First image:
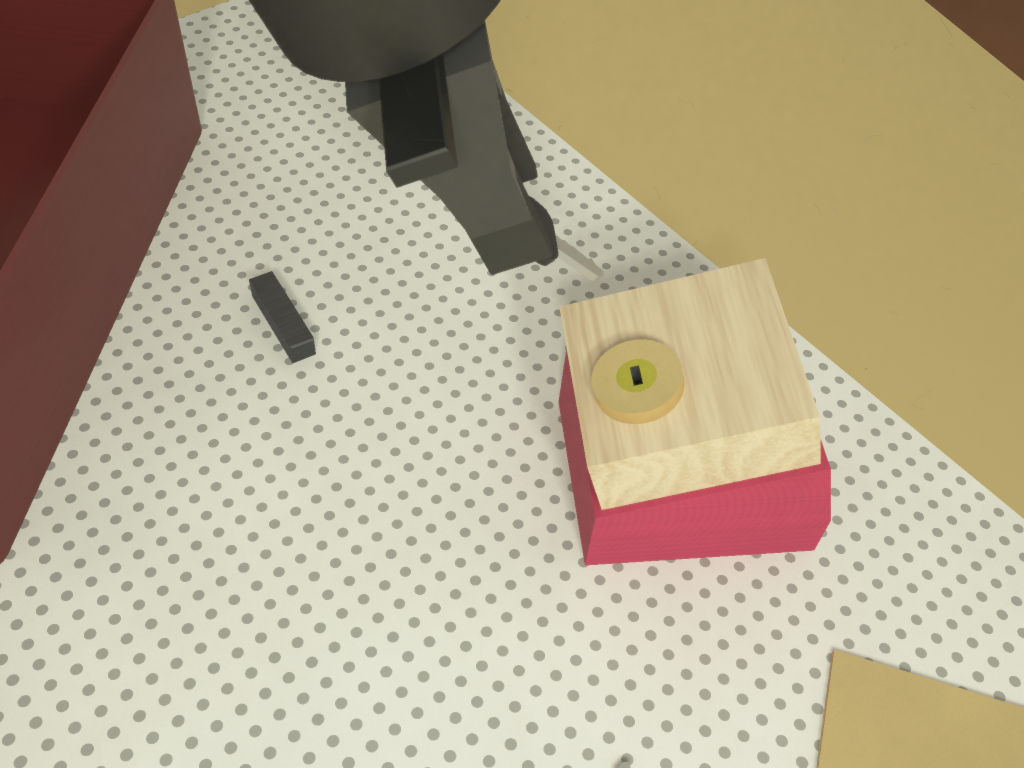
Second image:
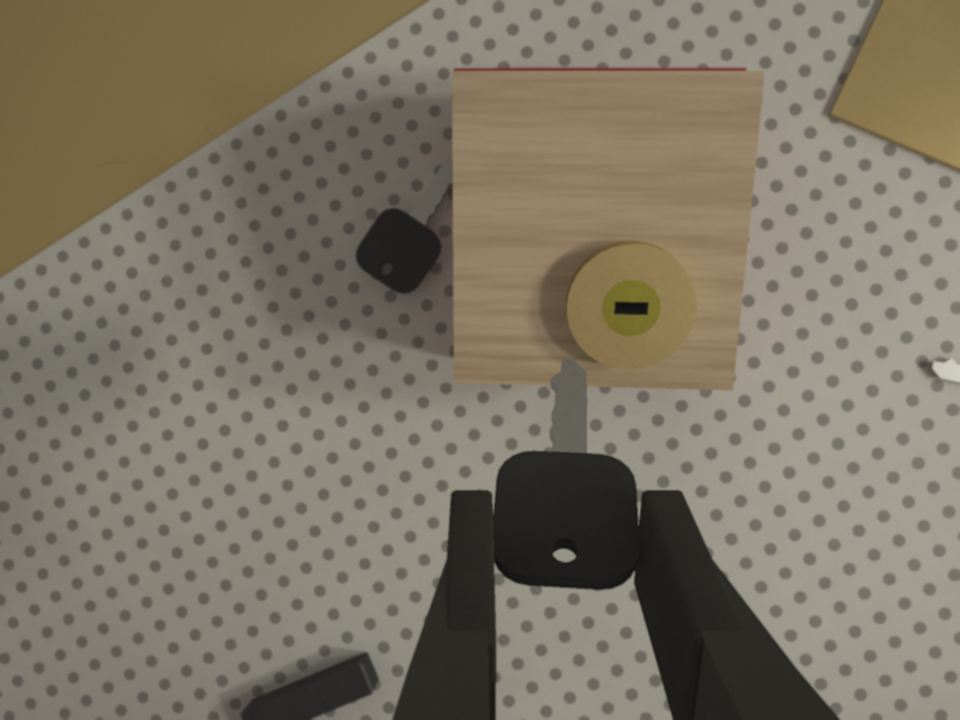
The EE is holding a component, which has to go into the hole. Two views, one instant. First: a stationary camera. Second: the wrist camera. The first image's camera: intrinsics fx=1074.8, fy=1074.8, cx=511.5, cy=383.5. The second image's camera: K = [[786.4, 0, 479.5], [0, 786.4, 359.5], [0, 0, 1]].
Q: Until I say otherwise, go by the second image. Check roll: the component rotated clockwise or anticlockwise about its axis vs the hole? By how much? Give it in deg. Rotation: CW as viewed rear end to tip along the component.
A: 0°
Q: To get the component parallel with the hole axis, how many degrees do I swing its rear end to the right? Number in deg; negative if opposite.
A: 1
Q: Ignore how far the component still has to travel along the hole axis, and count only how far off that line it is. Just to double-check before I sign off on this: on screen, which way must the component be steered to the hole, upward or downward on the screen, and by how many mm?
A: Upward, 3.5 mm
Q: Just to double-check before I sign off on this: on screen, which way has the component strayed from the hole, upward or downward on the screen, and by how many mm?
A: Downward, 3.5 mm
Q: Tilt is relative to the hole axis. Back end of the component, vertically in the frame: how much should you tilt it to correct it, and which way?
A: 32°, up
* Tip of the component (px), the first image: (600, 275)
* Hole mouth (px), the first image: (636, 375)
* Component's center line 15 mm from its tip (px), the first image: (566, 251)
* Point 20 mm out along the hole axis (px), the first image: (627, 336)
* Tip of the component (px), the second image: (567, 363)
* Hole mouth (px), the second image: (631, 308)
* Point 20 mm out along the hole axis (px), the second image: (642, 330)
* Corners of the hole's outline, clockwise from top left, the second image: (614, 301), (648, 302), (647, 315), (614, 314)
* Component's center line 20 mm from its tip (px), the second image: (566, 451)
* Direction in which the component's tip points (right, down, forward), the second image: [0.09, -0.74, 0.66]
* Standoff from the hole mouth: 32.7 mm
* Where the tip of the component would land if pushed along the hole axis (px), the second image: (563, 322)
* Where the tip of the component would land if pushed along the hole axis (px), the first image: (617, 341)
